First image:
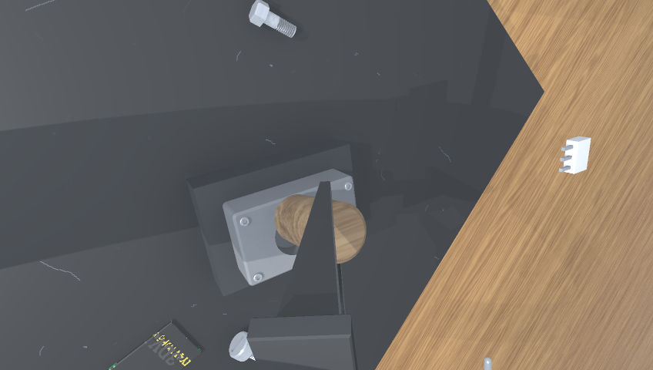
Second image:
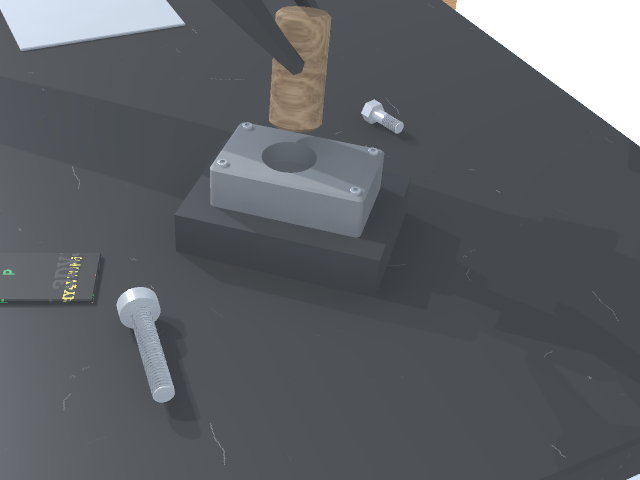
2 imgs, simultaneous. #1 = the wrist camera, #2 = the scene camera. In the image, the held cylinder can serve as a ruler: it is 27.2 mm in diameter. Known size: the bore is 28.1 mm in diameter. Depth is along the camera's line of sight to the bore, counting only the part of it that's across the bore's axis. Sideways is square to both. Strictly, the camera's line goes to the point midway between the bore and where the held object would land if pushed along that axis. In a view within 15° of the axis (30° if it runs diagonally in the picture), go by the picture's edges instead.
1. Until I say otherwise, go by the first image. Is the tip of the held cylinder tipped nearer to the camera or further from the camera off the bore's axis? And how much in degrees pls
Further, 12°
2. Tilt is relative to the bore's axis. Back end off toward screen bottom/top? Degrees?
Toward screen top, 6°
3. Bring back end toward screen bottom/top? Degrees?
Toward screen bottom, 6°
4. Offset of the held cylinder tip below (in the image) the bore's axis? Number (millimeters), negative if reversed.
-7.0
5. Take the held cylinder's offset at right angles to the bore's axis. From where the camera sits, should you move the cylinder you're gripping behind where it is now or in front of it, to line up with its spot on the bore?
Behind
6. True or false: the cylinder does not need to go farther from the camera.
False
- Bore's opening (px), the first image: (296, 233)
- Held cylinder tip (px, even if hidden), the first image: (296, 217)
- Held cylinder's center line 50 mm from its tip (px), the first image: (333, 230)
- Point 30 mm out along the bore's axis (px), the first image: (319, 253)
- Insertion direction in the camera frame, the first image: [-0.48, -0.25, 0.84]
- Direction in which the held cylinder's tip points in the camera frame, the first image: [-0.41, -0.04, 0.91]
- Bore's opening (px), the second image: (289, 157)
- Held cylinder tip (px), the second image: (295, 124)
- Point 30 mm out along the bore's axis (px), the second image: (291, 105)
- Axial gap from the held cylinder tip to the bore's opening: 10.0 mm
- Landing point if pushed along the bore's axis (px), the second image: (294, 141)
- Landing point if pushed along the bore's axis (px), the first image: (289, 212)
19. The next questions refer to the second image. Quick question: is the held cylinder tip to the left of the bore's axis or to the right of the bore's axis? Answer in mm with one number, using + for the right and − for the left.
2.2
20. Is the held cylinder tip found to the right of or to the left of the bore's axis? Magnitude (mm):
Right, 2.2 mm
